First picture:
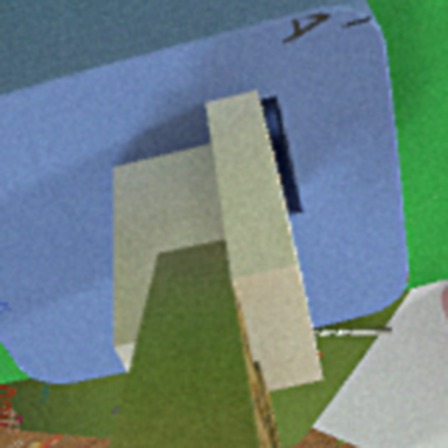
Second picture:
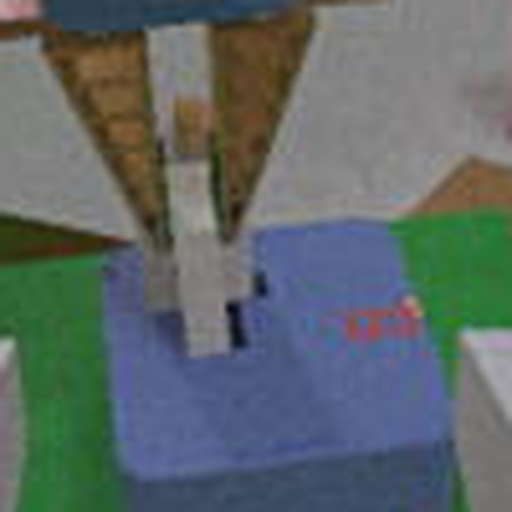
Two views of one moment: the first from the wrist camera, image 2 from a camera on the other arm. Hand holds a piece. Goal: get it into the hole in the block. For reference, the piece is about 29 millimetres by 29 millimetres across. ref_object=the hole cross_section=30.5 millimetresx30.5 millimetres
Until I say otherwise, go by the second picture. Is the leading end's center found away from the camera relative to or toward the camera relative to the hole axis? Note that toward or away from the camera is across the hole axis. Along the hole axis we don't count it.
Toward
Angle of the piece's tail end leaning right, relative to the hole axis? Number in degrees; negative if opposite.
-1.4
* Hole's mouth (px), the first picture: x=212, y=179
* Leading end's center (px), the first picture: x=196, y=170
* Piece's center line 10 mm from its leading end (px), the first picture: x=200, y=207
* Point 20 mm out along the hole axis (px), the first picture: x=226, y=257
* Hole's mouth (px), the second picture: x=216, y=312
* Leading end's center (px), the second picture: x=203, y=317
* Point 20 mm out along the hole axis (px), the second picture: x=212, y=254
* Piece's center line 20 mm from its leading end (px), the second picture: x=197, y=260
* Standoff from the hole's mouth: 0.6 mm
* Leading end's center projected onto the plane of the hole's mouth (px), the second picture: x=204, y=319
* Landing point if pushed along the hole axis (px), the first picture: x=195, y=168
